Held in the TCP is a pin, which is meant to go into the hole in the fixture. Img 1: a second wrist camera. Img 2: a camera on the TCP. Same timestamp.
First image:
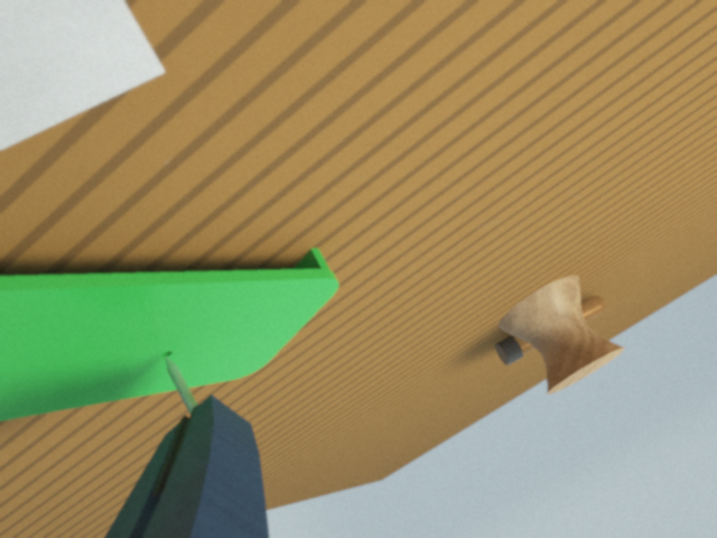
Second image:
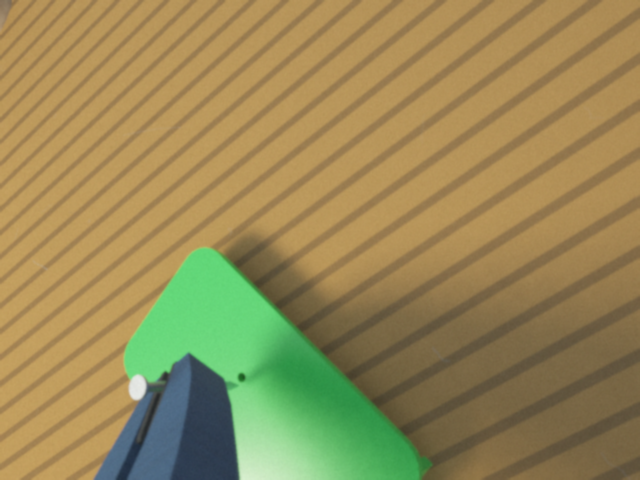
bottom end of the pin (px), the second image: (238, 385)

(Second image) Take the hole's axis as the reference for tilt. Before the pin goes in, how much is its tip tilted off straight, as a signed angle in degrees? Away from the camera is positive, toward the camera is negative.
-5°

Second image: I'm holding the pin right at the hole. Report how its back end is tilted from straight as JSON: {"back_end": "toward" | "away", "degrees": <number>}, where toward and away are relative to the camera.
{"back_end": "away", "degrees": 5}
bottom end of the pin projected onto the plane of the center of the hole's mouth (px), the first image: (163, 351)
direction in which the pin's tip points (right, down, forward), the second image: [0.54, 0.20, 0.82]
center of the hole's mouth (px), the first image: (166, 354)
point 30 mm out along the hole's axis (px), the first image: (208, 462)

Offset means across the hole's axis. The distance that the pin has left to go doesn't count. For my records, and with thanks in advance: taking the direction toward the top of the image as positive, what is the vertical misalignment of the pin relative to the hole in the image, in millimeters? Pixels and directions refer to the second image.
-2 mm

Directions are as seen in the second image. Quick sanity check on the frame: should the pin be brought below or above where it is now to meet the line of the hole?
Above
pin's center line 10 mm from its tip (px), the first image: (183, 389)
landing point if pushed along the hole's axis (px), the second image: (241, 385)
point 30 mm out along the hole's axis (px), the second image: (174, 384)
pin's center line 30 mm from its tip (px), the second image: (162, 386)

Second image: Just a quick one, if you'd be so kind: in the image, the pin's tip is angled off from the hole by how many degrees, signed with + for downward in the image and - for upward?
+4°

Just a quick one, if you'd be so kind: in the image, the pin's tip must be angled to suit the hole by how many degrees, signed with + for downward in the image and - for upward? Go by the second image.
-4°
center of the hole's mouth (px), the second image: (241, 377)
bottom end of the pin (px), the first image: (165, 356)
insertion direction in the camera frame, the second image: [0.45, 0.15, 0.88]
